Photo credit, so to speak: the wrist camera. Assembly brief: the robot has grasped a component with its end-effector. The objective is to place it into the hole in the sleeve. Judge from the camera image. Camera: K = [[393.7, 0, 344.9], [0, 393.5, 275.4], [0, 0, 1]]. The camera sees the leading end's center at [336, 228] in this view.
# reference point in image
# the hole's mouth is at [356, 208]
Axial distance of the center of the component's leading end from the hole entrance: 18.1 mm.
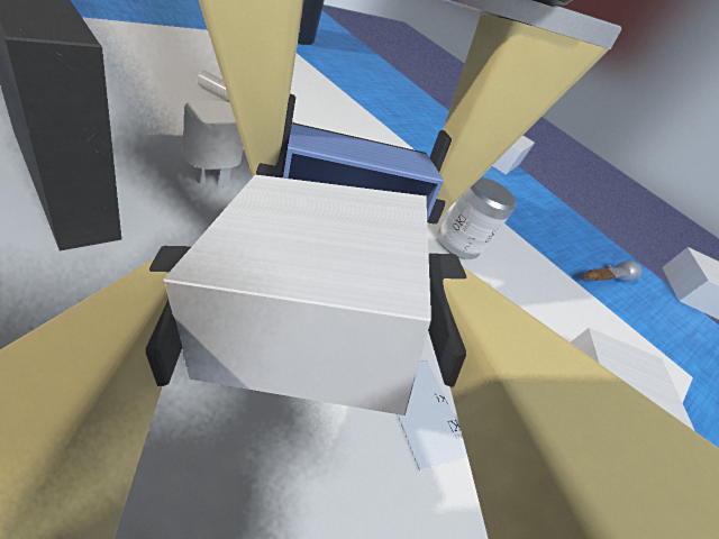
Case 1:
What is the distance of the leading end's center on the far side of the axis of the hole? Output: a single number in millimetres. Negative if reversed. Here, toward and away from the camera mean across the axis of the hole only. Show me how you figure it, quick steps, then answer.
Leading end at [336, 228], hole at [356, 208]
Gap along the axis ≈ 18.1 mm
Pushed straight in, it lands at [334, 199]
Its miss has a component of 12.0 px closer to the camera
Scale that way ≈ 2.91 px/mm
Offset = 12.0 / 2.91 = 4.1 mm
Final answer: -4.1
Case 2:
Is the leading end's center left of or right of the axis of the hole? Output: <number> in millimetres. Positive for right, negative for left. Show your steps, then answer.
Leading end at [336, 228], hole at [356, 208]
Gap along the axis ≈ 18.1 mm
Pushed straight in, it lands at [334, 199]
Its miss has a component of 20.8 px left
Scale that way ≈ 3.2 px/mm
Offset = 20.8 / 3.2 = 6.5 mm
Final answer: -6.5
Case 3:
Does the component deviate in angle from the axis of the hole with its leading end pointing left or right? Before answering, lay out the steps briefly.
Leading end at [336, 228]
30 mm back along its center line: [313, 297]
If it were straight, that would be at [342, 298]
The difference has a component of 28.3 px left
At about 4.71 px/mm, that's 28.3 / 4.71 = 6.0 mm
Its back end leans asin(6.0 / 30) = 12° that way, so its leading end points right
Final answer: right
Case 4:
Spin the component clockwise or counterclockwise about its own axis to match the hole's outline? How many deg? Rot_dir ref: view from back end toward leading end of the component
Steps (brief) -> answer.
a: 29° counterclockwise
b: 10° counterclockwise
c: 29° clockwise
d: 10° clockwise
Across its leading end, its midline runs from [258, 218] to [417, 239]
Matched to the hole, that would run from [258, 206] to [413, 250]
So it's rolled about 10° counterclockwise
Final answer: d
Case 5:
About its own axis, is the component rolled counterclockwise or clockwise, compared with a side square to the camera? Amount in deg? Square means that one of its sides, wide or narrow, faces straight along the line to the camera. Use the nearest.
counterclockwise, 13°
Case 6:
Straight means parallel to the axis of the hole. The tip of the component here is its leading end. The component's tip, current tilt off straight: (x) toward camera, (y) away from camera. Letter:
y
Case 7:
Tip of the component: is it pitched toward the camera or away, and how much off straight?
Away, 2°
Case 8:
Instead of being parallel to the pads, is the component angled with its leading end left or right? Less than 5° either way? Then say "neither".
right
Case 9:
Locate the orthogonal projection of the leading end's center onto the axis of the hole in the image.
[361, 238]
